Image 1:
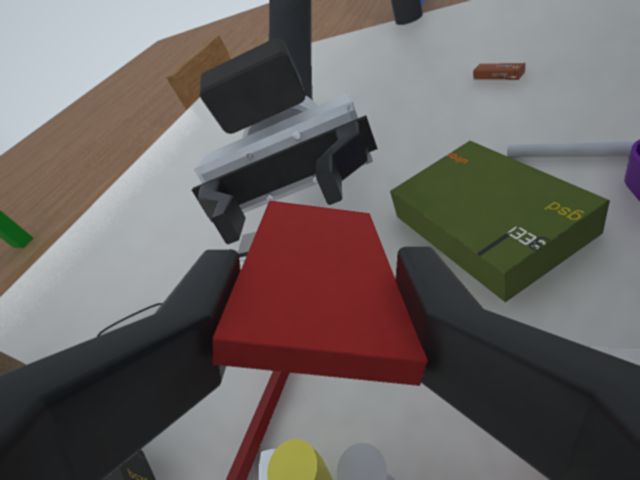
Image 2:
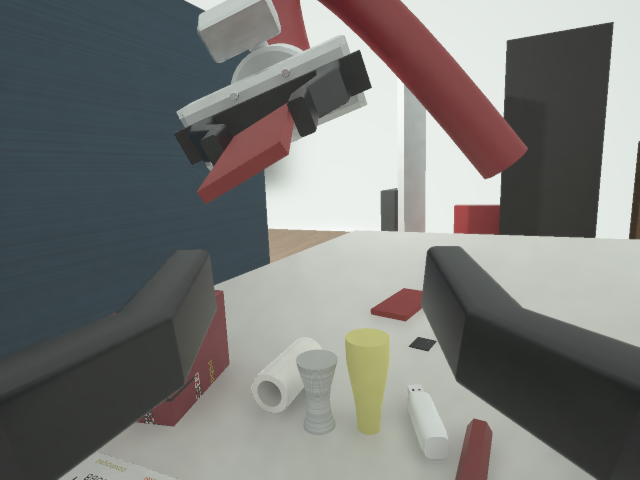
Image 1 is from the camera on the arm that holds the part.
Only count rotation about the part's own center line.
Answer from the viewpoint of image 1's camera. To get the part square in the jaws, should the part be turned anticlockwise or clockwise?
Anticlockwise

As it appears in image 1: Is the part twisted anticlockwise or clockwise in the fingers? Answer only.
Clockwise
